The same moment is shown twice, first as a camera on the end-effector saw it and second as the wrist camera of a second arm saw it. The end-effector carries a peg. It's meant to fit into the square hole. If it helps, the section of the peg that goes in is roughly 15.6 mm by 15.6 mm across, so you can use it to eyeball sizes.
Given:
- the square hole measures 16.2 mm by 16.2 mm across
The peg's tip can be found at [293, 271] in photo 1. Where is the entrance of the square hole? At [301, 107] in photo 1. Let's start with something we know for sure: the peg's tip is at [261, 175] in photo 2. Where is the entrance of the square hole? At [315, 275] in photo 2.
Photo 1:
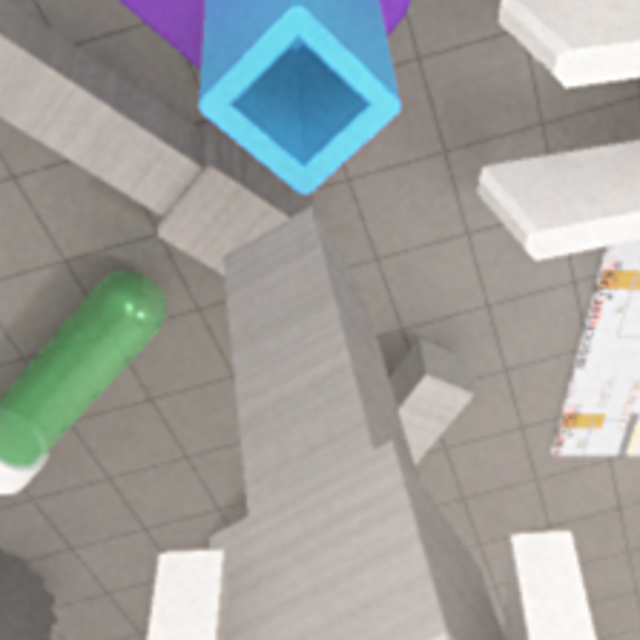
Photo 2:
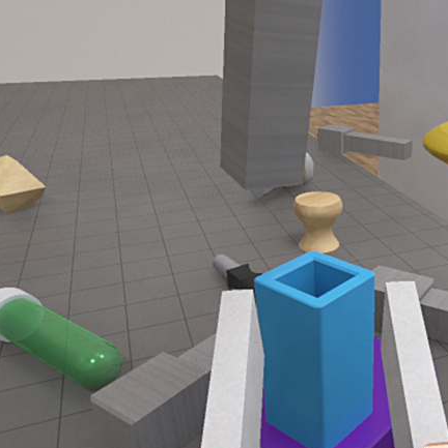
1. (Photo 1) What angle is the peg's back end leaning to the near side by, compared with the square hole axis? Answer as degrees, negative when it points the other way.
8

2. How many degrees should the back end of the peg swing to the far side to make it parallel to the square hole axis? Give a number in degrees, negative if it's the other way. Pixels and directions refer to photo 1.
8

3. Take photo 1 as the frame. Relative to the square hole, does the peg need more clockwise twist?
No.

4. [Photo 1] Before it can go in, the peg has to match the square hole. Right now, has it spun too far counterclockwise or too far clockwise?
clockwise

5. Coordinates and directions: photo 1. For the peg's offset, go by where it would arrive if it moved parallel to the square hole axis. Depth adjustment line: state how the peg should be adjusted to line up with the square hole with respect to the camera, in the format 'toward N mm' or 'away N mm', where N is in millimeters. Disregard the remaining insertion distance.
toward 12.8 mm

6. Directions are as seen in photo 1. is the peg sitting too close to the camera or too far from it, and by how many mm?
too far from the camera, 12.8 mm

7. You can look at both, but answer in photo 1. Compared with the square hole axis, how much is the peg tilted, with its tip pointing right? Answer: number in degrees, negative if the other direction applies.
-4

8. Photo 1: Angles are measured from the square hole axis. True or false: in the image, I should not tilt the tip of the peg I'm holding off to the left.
True

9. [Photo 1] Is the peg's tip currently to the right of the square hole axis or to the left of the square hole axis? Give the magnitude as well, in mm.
2.9 mm left

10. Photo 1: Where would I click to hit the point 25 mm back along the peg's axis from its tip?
[310, 354]

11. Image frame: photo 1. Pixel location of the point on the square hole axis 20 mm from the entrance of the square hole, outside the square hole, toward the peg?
[306, 169]

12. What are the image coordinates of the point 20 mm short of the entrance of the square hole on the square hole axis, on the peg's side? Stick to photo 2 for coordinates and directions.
[313, 207]

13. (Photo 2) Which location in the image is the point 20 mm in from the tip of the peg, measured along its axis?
[266, 97]

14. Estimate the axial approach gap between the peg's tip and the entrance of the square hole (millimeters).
28.2

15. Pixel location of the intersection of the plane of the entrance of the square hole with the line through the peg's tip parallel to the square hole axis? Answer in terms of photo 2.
[268, 273]

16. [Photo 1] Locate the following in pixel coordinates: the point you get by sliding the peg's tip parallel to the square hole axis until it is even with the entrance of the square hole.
[288, 176]

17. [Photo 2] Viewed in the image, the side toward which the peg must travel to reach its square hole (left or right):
Right

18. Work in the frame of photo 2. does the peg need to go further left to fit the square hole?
no
